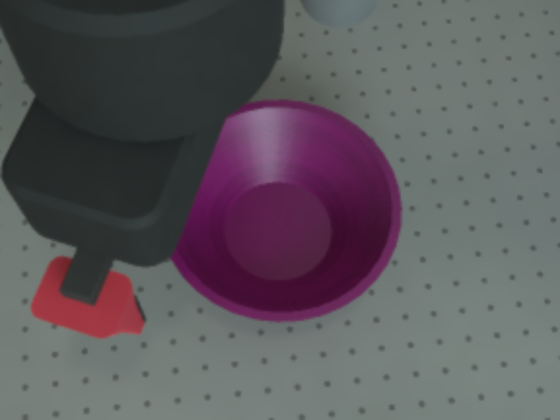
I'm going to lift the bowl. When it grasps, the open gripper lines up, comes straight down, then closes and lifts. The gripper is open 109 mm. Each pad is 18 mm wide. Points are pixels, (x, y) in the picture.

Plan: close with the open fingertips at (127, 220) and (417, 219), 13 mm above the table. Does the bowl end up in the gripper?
Yes.
